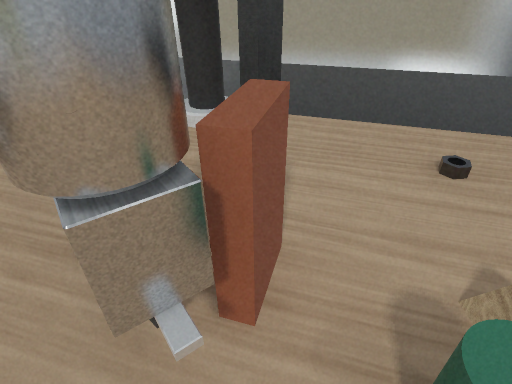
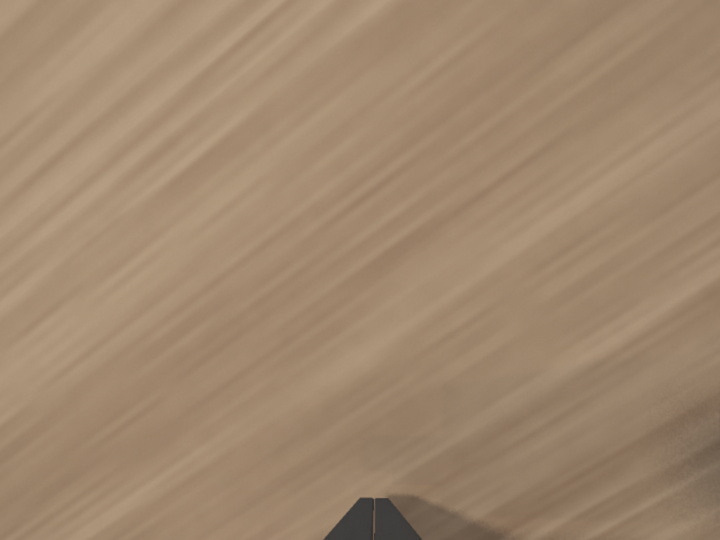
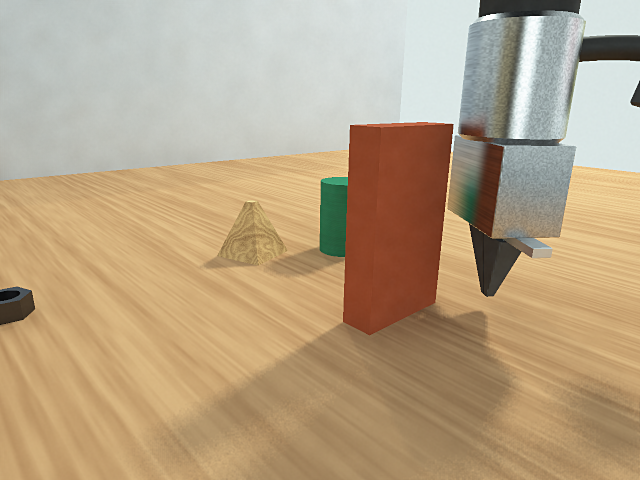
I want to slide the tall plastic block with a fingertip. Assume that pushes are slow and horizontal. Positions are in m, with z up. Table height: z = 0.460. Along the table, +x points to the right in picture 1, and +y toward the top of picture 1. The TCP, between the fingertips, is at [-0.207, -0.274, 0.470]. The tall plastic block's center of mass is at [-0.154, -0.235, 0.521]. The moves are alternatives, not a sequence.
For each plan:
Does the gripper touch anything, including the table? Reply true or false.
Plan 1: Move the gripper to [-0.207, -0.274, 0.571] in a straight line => false
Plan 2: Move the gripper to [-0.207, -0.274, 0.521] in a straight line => false
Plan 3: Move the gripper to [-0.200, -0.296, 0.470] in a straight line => false
